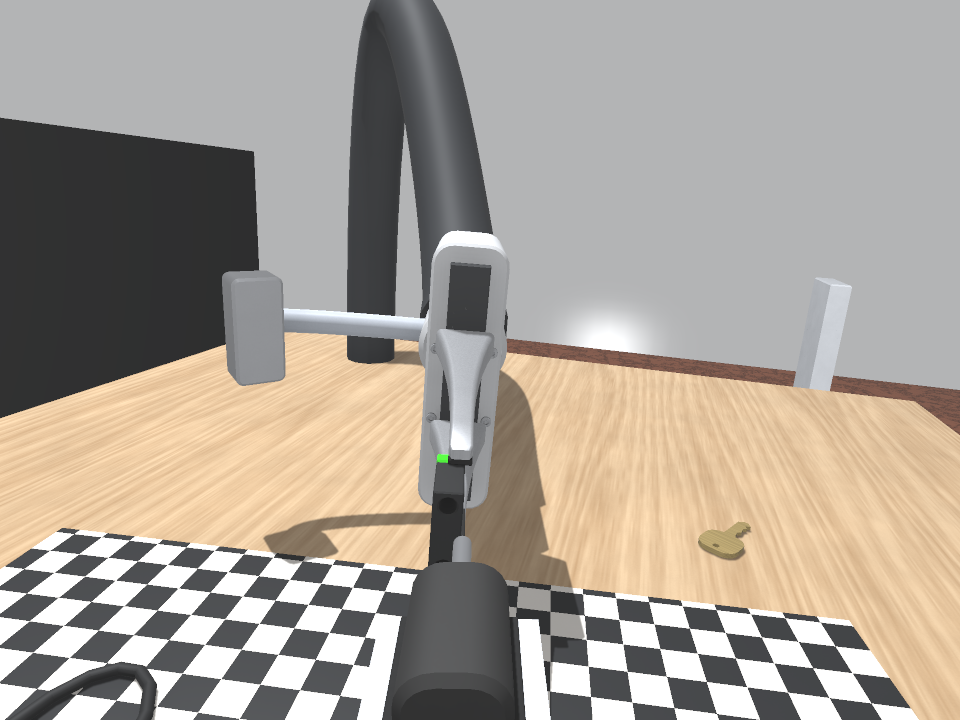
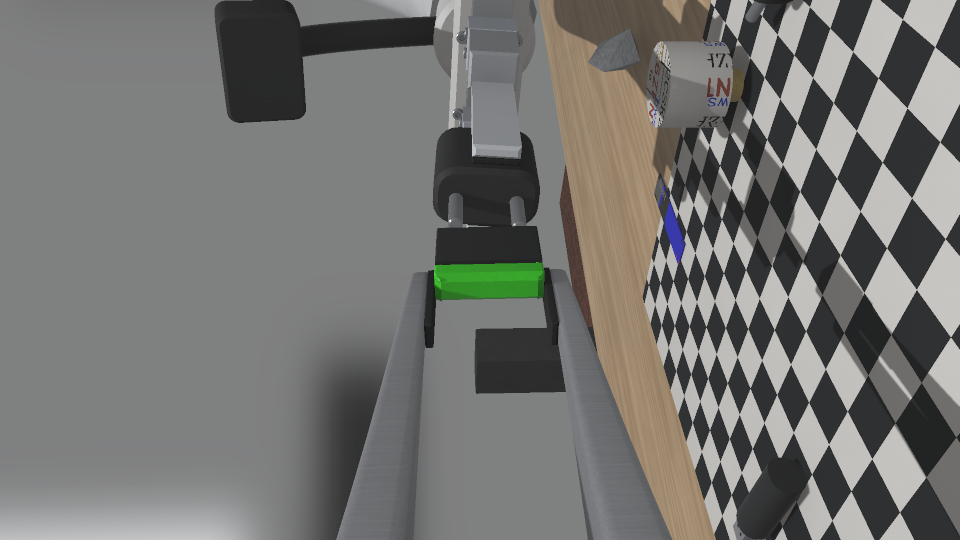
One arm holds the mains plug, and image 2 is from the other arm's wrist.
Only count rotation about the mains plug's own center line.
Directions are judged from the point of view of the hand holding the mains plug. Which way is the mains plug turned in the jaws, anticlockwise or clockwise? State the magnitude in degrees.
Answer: 0.0°
